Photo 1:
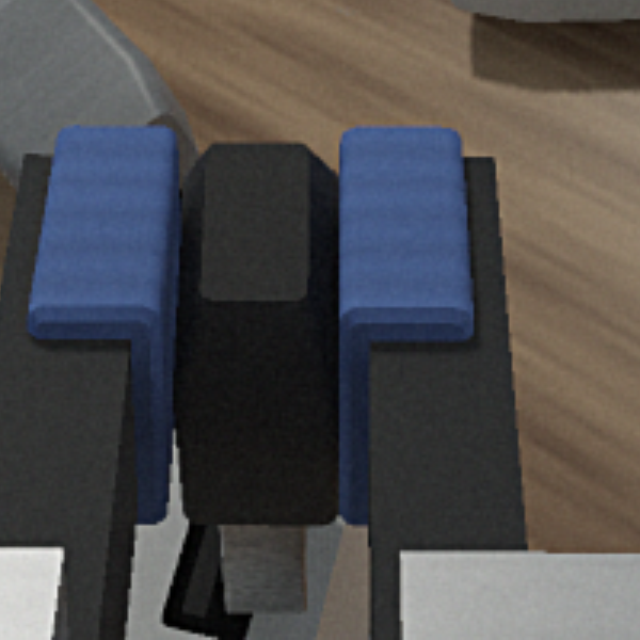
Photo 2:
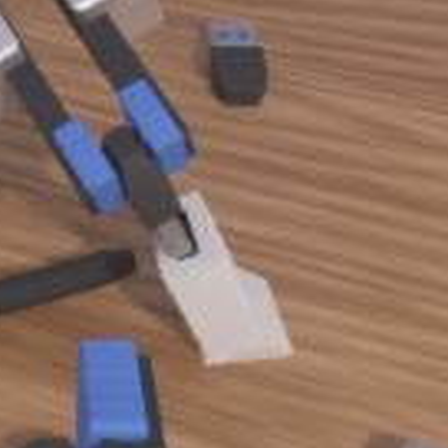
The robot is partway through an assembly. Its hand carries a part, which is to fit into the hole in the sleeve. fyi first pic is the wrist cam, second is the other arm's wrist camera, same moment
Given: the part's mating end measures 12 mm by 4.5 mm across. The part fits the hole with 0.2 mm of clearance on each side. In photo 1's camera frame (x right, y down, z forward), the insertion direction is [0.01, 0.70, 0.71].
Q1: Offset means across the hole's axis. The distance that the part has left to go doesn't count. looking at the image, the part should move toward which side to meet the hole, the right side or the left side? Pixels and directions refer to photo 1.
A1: the left side
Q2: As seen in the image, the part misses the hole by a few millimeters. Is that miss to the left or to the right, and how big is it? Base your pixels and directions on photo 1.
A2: To the right, 2 mm
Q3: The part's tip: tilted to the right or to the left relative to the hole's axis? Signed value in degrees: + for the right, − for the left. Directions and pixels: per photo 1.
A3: 0
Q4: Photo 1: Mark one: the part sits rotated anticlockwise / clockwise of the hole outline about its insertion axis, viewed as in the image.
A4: anticlockwise
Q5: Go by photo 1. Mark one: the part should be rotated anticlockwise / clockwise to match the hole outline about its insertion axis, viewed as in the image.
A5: clockwise
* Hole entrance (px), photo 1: x=230, y=532
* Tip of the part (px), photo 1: x=268, y=513
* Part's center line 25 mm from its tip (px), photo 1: x=258, y=273
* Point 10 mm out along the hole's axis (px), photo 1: x=225, y=445
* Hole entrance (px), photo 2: x=181, y=235
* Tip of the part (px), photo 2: x=171, y=237
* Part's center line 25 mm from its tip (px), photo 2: x=130, y=159
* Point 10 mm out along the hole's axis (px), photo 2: x=166, y=205
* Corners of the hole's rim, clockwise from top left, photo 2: x=163, y=217, x=186, y=209, x=200, y=253, x=177, y=262
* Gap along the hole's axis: 2 mm
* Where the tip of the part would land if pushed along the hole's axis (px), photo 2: x=173, y=242
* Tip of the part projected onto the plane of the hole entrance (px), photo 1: x=268, y=525
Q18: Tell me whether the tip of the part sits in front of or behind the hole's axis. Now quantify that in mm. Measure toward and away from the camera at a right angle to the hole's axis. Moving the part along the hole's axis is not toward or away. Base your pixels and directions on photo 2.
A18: In front, 1 mm
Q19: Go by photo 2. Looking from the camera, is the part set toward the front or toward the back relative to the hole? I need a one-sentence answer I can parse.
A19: It is set toward the front.
